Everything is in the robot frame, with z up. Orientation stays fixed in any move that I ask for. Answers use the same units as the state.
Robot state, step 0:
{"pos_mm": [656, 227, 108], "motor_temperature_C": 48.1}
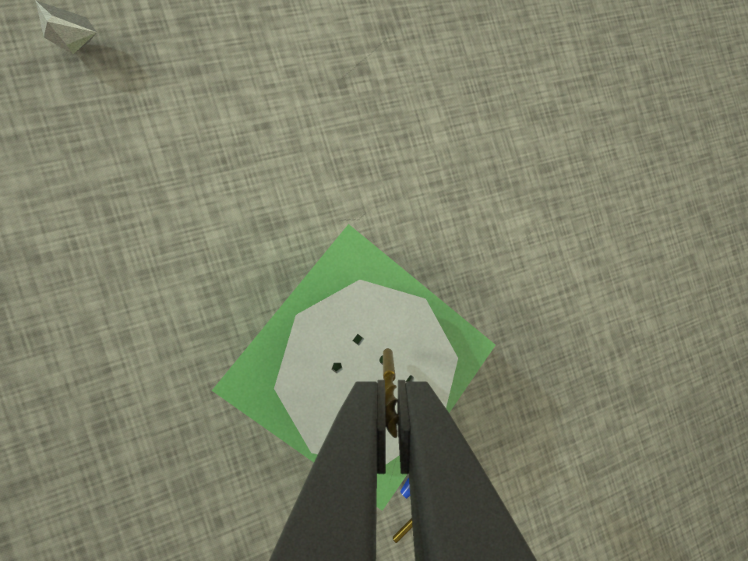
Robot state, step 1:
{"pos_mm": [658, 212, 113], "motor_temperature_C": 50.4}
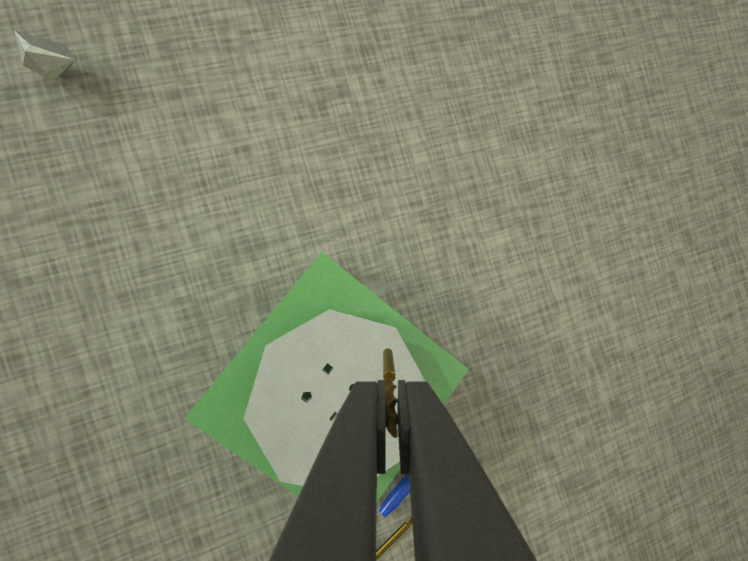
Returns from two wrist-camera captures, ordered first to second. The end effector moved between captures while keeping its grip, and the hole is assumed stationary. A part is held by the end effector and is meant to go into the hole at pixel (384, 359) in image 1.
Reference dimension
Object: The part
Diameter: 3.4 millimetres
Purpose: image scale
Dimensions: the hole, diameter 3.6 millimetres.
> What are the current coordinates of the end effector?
[658, 212, 113]
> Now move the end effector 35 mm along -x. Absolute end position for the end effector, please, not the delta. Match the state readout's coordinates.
[623, 212, 113]
